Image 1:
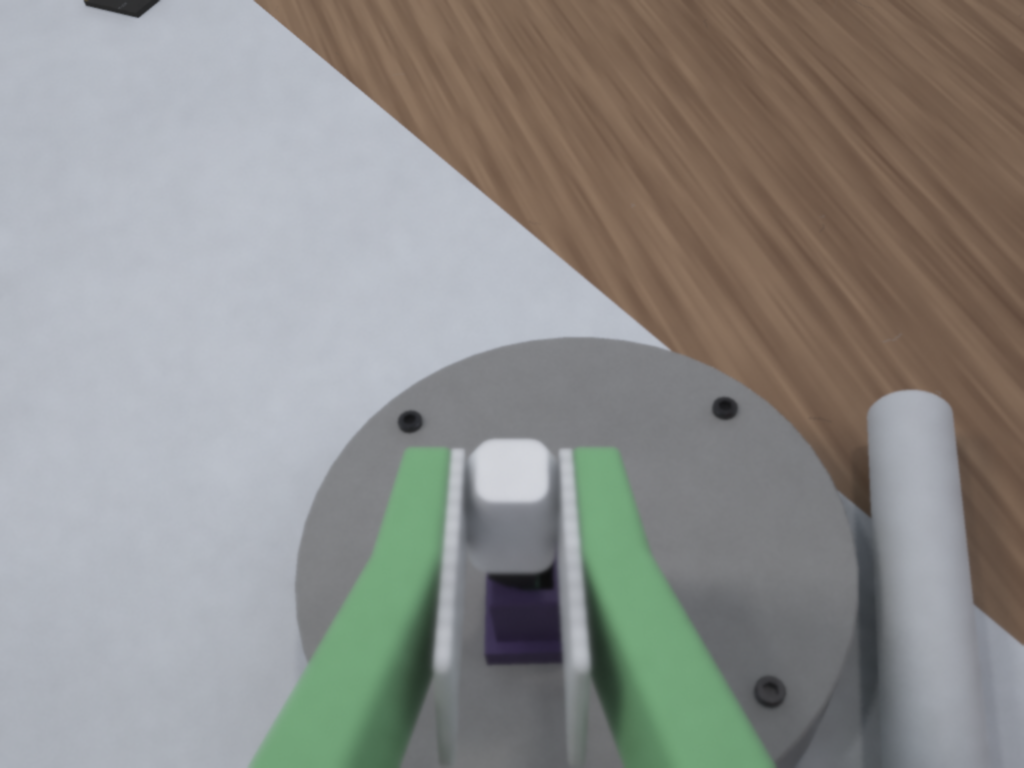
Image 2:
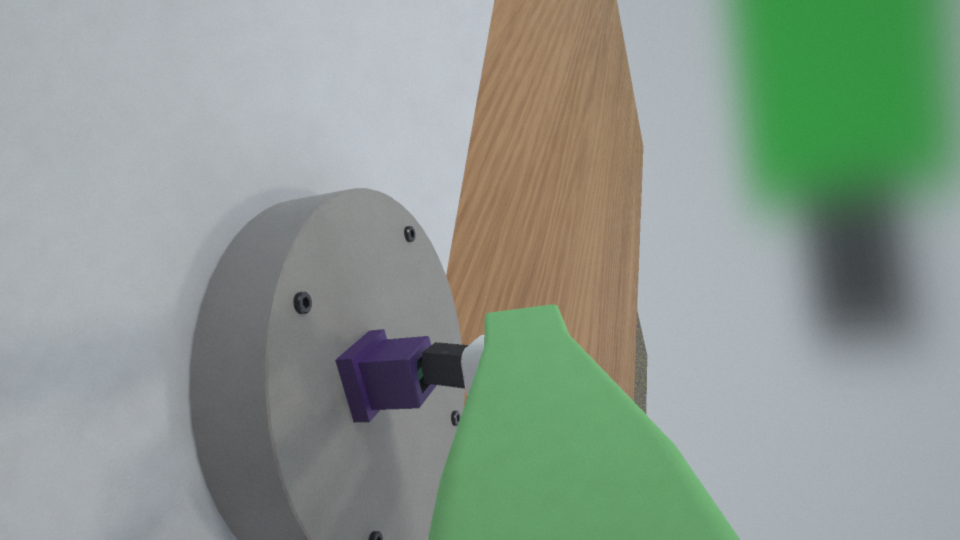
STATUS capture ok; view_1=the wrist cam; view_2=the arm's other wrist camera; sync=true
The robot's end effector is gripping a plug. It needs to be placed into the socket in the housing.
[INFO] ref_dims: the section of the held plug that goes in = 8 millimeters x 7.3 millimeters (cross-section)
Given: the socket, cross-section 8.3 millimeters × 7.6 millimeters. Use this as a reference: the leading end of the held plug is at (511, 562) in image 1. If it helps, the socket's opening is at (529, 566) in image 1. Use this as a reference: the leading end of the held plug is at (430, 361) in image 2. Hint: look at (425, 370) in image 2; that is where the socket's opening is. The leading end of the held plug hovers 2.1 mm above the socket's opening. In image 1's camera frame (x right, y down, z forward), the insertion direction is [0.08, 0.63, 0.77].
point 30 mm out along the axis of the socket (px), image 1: (514, 456)
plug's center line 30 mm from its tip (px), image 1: (511, 486)
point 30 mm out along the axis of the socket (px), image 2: (548, 363)
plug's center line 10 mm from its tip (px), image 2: (467, 365)
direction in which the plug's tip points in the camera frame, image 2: [-0.87, -0.02, 0.49]
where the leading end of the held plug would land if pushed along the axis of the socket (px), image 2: (422, 361)
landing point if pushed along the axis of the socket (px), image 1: (513, 568)
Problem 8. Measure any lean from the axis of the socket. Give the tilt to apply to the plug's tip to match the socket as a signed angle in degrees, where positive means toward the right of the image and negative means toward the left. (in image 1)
+3.2°
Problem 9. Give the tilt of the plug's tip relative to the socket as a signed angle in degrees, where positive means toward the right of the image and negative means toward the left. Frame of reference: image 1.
-3.2°
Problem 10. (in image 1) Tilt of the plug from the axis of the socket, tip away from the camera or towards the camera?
away
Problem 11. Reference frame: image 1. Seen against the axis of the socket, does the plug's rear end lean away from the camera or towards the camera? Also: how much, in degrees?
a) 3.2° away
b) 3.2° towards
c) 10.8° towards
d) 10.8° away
c
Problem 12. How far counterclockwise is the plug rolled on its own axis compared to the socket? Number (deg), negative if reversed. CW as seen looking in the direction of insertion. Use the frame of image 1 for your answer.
0.0
